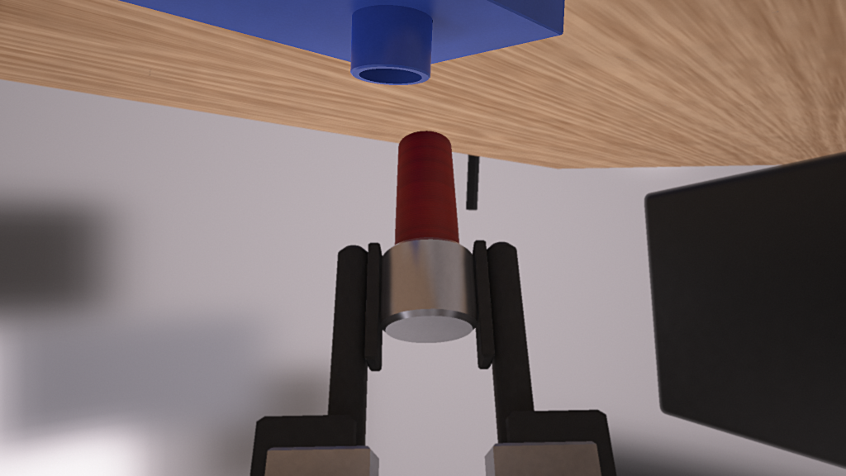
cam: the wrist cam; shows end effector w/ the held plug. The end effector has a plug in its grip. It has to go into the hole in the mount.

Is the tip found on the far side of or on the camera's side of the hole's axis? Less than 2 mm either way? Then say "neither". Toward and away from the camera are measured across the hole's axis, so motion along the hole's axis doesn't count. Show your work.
Tip at (424, 147), hole at (390, 76)
Gap along the axis ≈ 15.5 mm
Pushed straight in, it lands at (427, 81)
Its miss has a component of 3.0 px away from the camera
Scale that way ≈ 1.0 px/mm
Offset = 3.0 / 1.0 = 3.0 mm
Answer: Far side
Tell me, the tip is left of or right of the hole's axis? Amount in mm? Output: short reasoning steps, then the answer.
Tip at (424, 147), hole at (390, 76)
Gap along the axis ≈ 15.5 mm
Pushed straight in, it lands at (427, 81)
Its miss has a component of 36.9 px right
Scale that way ≈ 4.31 px/mm
Offset = 36.9 / 4.31 = 8.6 mm
Answer: 8.6 mm right
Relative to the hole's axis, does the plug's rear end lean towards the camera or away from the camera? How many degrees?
31 deg towards
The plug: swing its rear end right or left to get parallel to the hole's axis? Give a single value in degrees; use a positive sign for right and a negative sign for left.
-2
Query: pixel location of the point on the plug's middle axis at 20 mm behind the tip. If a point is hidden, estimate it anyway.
(426, 221)
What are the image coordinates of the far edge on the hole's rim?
(391, 83)
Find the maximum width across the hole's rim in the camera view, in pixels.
63
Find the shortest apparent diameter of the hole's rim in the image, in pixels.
15
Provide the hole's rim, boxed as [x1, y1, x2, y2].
[359, 68, 421, 83]
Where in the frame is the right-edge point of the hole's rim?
(421, 78)
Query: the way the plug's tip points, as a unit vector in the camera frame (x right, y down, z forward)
[-0.02, -0.89, 0.46]
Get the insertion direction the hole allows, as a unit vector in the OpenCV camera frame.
[0.04, -1.00, -0.06]
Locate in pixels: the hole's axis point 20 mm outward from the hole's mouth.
(387, 164)
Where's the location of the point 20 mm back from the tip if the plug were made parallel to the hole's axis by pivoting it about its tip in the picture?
(421, 231)
